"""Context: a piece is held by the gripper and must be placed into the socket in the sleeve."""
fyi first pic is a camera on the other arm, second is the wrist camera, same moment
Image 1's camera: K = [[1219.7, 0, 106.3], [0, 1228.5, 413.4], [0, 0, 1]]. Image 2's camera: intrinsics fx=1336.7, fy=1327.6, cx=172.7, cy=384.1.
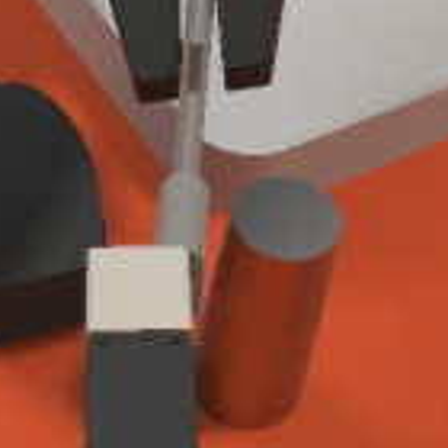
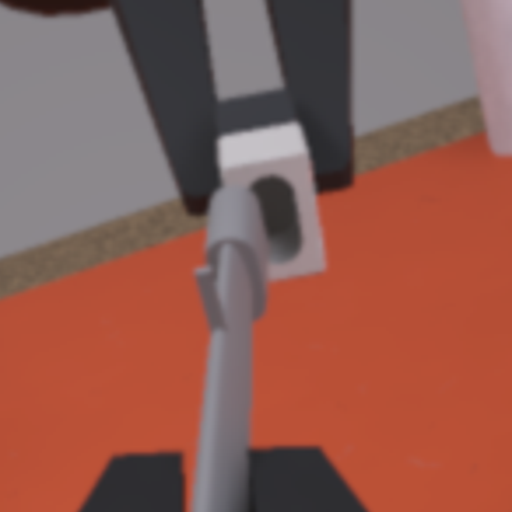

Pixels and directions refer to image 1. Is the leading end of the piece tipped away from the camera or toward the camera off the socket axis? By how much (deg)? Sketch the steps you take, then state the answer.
Leading end at (176, 288)
50 mm back along its center line: (195, 62)
If it were straight, that would be at (164, 22)
The difference has a component of 39.0 px away from the camera
At about 6.27 px/mm, that's 39.0 / 6.27 = 6.2 mm
Its back end leans asin(6.2 / 50) = 7° that way, so its leading end points toward the camera
Answer: Toward, 7°
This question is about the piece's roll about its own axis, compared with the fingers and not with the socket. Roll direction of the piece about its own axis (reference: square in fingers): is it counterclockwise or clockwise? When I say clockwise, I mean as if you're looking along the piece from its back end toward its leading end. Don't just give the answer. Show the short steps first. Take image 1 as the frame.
Across its leading end, its midline runs from (151, 286) to (201, 290)
Square in the fingers, that would run from (152, 290) to (201, 286)
So it's rolled about 11° counterclockwise
Answer: Counterclockwise
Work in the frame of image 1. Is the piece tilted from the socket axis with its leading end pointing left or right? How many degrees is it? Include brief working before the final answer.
Leading end at (176, 288)
50 mm back along its center line: (195, 62)
If it were straight, that would be at (164, 22)
The difference has a component of 30.5 px right
At about 7.27 px/mm, that's 30.5 / 7.27 = 4.2 mm
Its back end leans asin(4.2 / 50) = 5° that way, so its leading end points left
Answer: Left, 5°
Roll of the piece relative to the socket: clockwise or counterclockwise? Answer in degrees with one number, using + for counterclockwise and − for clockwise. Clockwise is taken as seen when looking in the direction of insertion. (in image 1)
3
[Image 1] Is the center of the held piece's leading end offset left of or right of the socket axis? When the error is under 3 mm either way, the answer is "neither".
Right
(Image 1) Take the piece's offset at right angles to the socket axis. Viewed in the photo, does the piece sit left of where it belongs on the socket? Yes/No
No
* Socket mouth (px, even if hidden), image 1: (138, 297)
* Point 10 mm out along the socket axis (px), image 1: (137, 235)
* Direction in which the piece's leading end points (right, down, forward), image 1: [-0.09, 0.70, -0.71]
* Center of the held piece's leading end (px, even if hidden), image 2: (239, 225)
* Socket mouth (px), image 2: (274, 220)
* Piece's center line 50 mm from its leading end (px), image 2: (224, 478)
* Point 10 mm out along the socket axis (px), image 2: (279, 249)
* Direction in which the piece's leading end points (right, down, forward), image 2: [0.07, -0.56, 0.83]
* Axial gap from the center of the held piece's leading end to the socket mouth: 0.9 mm
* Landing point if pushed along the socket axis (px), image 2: (239, 223)
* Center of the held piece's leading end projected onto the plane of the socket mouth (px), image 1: (177, 294)
